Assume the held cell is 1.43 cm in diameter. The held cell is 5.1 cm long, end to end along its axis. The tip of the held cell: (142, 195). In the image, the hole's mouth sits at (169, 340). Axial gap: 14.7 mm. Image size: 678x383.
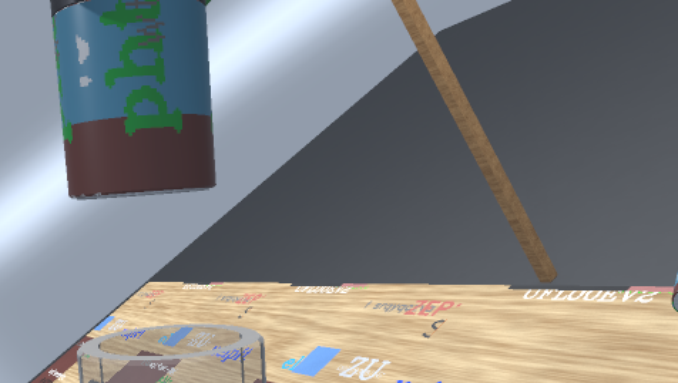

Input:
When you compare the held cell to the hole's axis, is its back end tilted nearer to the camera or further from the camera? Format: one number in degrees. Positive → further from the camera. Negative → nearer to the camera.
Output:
0
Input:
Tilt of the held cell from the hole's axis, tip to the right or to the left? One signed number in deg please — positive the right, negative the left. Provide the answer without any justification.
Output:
0
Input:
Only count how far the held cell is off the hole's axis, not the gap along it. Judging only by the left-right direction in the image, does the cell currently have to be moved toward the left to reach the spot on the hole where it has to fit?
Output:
No
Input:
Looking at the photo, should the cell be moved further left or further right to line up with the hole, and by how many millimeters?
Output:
Further right, 1.6 mm
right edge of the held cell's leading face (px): (216, 189)
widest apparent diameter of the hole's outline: 144 px
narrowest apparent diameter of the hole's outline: 27 px
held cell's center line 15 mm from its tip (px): (130, 31)
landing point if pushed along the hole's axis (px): (154, 343)
